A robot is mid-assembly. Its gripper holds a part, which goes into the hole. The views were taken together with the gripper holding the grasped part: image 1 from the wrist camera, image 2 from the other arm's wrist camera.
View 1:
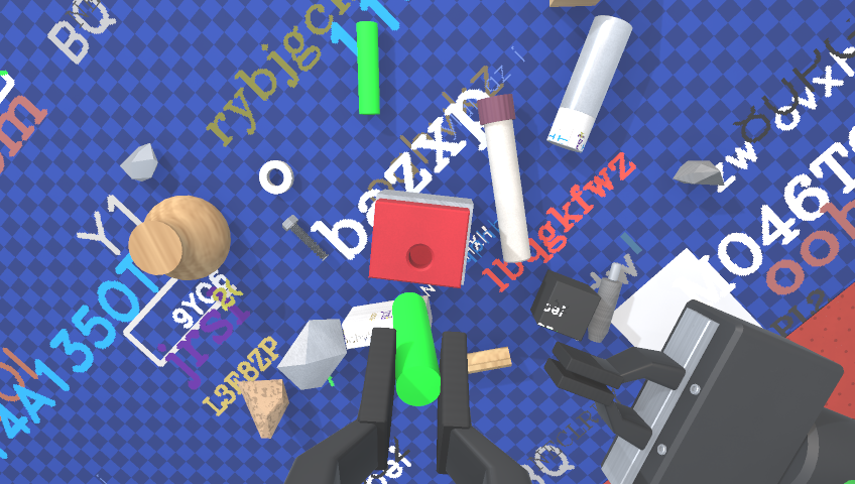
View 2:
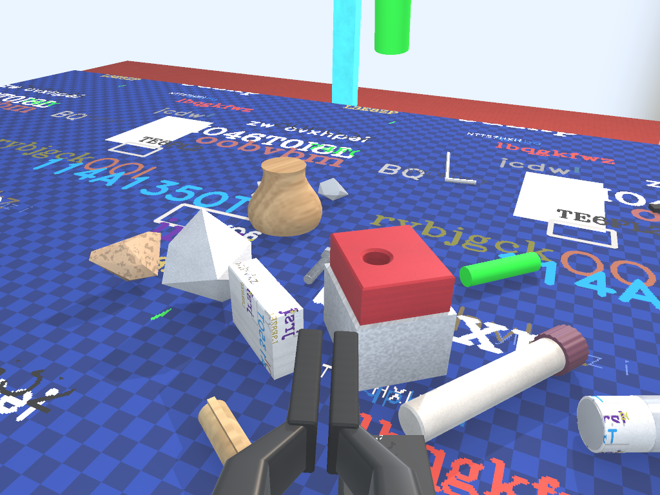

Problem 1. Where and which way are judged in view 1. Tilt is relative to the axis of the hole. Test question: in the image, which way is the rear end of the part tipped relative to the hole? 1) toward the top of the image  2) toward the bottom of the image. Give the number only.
2

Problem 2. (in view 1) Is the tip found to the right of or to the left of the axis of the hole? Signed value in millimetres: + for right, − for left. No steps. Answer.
+2

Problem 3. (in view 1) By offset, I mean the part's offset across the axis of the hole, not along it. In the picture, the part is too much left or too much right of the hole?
Too much right

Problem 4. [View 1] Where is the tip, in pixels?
(409, 308)

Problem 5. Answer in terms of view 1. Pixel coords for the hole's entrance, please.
(420, 257)

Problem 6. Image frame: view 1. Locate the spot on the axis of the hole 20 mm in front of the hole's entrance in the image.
(417, 266)

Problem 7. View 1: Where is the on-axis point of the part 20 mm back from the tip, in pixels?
(412, 334)

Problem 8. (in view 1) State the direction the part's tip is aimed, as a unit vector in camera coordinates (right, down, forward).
[-0.07, -0.30, 0.95]

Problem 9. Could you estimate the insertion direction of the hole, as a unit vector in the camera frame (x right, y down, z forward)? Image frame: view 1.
[0.06, -0.18, 0.98]

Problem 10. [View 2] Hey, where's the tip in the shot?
(391, 48)

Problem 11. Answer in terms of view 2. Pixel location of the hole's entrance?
(376, 256)

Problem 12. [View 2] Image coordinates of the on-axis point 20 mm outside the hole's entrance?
(379, 215)

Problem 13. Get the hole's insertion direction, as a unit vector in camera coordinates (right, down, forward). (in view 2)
[-0.02, 0.87, 0.50]

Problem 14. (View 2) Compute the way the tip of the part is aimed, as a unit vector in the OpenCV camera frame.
[0.05, 0.77, 0.64]

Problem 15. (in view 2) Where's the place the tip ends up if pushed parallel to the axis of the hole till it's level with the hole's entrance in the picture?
(376, 258)

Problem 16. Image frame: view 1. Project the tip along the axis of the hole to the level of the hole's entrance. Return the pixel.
(423, 259)

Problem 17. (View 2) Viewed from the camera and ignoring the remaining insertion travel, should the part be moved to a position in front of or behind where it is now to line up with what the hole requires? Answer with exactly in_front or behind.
behind

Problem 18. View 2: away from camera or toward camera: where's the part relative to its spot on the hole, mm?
toward camera, 2 mm
